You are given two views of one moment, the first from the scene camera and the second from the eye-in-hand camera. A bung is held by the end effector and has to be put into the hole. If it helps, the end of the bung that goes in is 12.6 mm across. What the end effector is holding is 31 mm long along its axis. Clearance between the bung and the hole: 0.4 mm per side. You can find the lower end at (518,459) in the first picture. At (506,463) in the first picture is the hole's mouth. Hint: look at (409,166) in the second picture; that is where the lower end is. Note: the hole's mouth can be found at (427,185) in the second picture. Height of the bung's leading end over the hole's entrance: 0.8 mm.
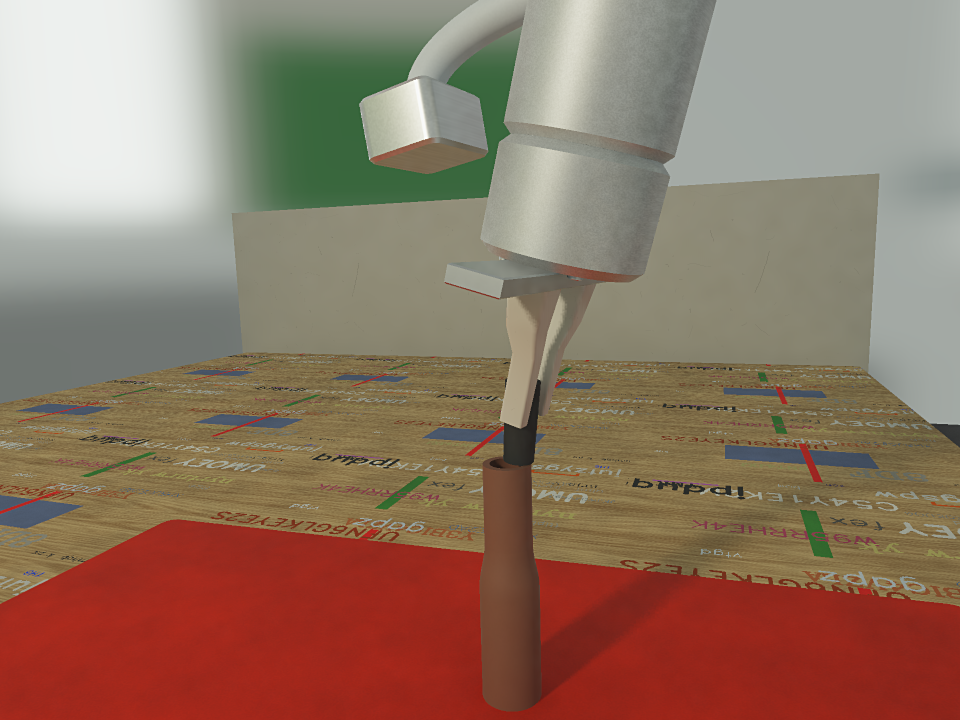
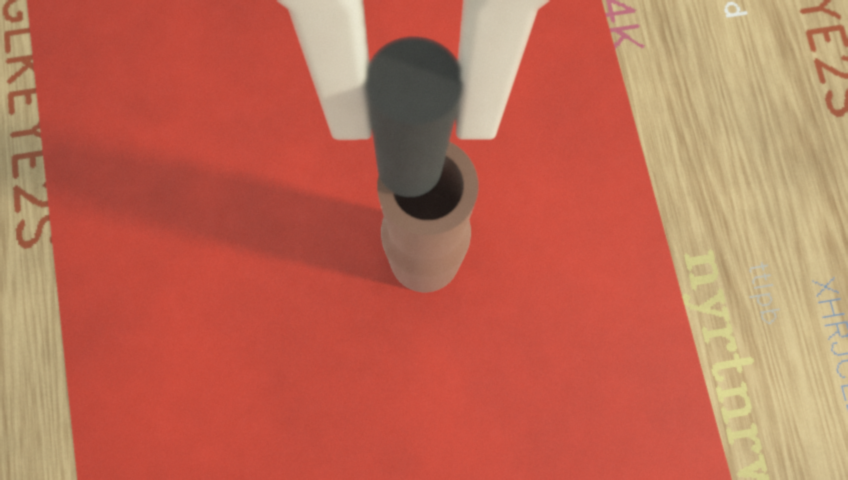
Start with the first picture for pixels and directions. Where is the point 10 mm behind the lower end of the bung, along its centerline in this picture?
(520,435)
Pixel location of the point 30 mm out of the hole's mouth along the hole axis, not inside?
(505,385)
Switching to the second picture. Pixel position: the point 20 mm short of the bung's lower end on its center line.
(412,116)
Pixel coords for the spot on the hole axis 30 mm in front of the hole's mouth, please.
(429,129)
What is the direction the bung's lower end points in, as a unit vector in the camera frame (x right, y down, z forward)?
[-0.05, 0.26, 0.96]
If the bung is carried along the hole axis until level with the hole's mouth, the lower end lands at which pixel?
(409,167)
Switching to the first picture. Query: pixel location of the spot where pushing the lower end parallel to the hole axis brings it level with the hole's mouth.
(518,461)
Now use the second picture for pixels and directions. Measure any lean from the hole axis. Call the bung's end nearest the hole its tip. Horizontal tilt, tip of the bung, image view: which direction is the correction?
Right
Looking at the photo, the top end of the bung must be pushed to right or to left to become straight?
left
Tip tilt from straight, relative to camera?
5.7° toward the camera.
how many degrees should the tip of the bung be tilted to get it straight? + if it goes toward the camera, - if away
-5.7°
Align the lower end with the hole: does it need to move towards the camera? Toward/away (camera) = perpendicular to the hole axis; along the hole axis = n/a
Yes
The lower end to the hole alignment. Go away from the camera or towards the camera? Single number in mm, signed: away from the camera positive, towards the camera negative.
-3.4
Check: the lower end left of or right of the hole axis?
Left
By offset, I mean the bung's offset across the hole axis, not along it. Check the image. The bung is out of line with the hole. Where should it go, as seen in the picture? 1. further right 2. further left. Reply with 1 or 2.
1
